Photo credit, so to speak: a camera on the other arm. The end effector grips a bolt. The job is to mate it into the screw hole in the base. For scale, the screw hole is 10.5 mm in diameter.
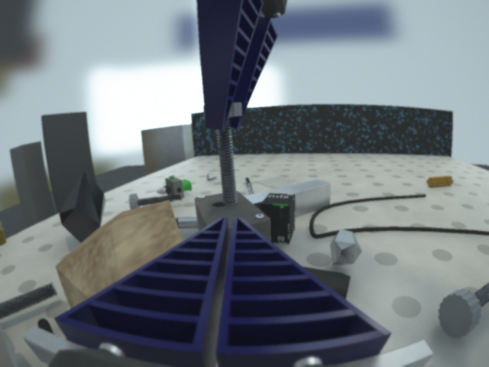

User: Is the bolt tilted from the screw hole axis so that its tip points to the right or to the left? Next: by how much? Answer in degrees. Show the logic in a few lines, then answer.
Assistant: Tip at (230, 202)
30 mm back along its center line: (226, 158)
If it were straight, that would be at (226, 158)
The difference has a component of 0.3 px to the left
At about 1.54 px/mm, that's 0.3 / 1.54 = 0.2 mm
Its upper end leans asin(0.2 / 30) = 0° that way
Final answer: 0°

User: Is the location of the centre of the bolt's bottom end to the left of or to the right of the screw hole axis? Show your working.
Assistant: Tip at (230, 202), screw hole at (219, 204)
Gap along the axis ≈ 2.2 mm
Pushed straight in, it lands at (230, 205)
Its miss has a component of 11.1 px to the right
Scale that way ≈ 1.45 px/mm
Offset = 11.1 / 1.45 = 7.7 mm
Final answer: Right

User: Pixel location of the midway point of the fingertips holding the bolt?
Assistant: (223, 128)

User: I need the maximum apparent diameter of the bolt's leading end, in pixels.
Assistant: 14

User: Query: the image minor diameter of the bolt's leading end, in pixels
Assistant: 5

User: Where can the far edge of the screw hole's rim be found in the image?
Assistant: (219, 201)

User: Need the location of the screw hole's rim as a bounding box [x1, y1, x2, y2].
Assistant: [211, 201, 226, 207]

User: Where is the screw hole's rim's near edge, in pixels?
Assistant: (219, 206)
